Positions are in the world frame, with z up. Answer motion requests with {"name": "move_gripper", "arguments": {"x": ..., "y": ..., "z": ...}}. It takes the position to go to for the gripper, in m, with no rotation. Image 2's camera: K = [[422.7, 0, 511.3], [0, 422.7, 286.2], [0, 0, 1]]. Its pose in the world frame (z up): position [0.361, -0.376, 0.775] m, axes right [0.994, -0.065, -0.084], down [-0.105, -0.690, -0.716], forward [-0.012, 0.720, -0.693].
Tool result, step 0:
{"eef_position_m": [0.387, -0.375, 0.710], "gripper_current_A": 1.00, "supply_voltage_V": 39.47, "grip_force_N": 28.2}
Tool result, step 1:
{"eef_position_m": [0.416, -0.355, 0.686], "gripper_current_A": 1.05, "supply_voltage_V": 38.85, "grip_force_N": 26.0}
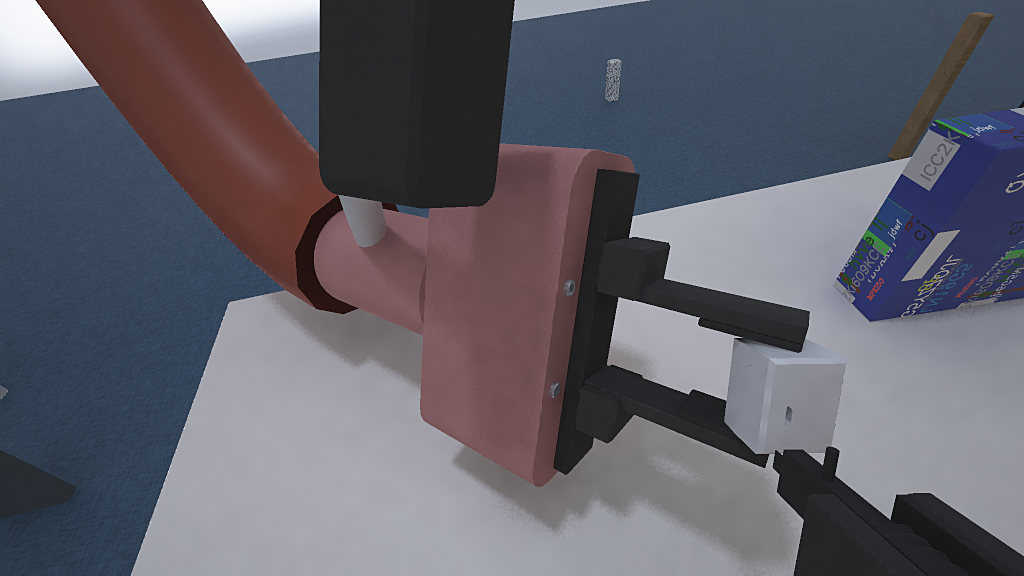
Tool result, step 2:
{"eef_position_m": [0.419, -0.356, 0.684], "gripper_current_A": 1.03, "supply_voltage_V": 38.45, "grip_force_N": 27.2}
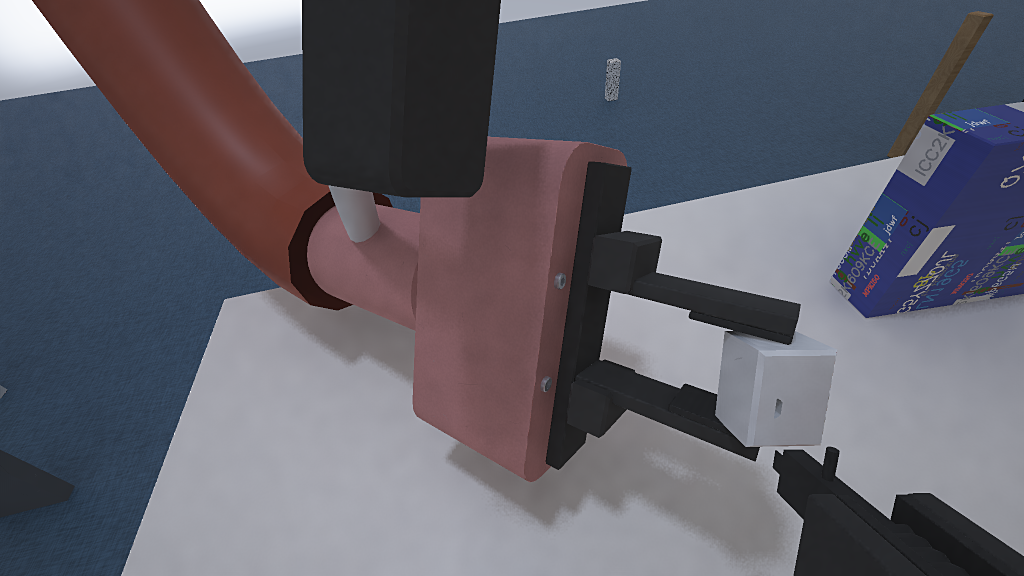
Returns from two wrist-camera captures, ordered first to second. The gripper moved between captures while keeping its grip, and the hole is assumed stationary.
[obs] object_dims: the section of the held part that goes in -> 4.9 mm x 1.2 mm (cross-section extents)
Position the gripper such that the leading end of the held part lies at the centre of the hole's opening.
{"name": "move_gripper", "arguments": {"x": 0.421, "y": -0.348, "z": 0.692}}
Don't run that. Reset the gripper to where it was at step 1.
{"name": "move_gripper", "arguments": {"x": 0.416, "y": -0.355, "z": 0.686}}
